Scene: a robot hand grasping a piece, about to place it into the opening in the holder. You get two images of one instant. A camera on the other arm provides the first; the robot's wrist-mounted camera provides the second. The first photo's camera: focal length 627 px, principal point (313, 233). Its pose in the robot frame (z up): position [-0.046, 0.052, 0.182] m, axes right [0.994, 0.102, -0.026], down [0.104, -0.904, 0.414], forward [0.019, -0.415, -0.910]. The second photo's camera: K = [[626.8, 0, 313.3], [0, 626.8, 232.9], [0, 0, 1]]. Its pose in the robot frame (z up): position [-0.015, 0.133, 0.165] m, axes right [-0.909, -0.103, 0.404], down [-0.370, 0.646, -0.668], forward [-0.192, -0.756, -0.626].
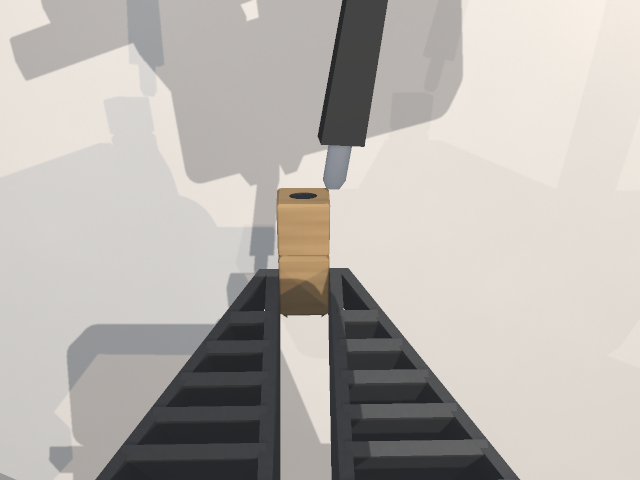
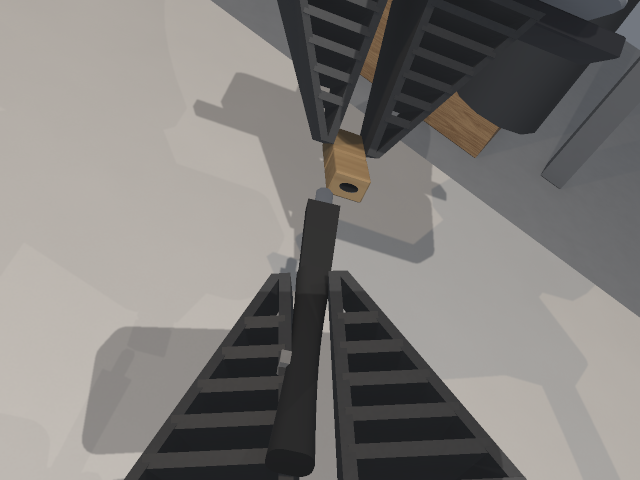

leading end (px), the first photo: (332, 188)
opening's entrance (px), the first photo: (303, 195)
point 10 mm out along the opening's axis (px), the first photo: (302, 140)
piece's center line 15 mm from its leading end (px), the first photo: (347, 106)
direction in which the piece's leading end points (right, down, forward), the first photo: [-0.13, 0.83, 0.54]
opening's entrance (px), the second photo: (348, 187)
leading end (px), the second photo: (325, 189)
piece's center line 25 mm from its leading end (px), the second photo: (317, 248)
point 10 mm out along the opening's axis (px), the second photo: (352, 212)
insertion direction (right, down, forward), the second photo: [-0.03, -0.60, 0.80]
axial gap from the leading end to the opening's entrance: 0.3 mm
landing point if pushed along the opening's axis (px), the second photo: (325, 188)
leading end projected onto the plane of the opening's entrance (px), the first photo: (332, 189)

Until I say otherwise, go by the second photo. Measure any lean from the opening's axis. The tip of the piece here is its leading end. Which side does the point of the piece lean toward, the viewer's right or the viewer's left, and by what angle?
The viewer's right, 6°

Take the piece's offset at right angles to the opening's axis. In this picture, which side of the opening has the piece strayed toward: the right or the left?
It has strayed toward the left.

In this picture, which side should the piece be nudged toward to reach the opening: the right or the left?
It should be nudged toward the right.

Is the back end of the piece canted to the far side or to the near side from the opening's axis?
near side

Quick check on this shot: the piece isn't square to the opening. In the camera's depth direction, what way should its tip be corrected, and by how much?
Toward the camera, 5°

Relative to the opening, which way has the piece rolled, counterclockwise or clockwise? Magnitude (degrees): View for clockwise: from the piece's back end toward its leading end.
9 degrees counterclockwise

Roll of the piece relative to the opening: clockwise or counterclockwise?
counterclockwise

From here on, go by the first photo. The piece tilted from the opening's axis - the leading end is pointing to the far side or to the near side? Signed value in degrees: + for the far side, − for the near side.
+2
